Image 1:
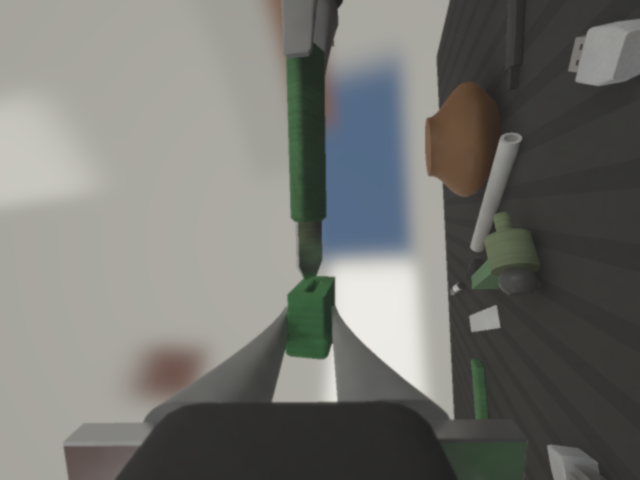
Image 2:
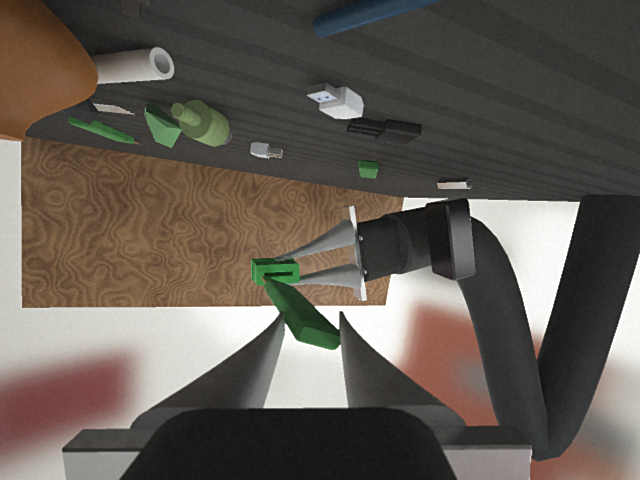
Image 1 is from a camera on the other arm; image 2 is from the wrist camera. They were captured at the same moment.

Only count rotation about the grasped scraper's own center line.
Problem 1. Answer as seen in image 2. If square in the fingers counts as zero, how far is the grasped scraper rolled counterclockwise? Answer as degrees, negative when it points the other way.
-25
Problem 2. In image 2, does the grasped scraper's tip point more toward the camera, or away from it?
Away
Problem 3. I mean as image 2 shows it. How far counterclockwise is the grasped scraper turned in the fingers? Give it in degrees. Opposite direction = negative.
-25
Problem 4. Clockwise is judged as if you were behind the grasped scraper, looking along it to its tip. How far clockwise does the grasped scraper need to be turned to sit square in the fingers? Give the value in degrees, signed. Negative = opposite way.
-25
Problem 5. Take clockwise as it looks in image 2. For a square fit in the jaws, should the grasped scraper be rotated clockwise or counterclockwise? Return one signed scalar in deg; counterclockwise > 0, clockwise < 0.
25
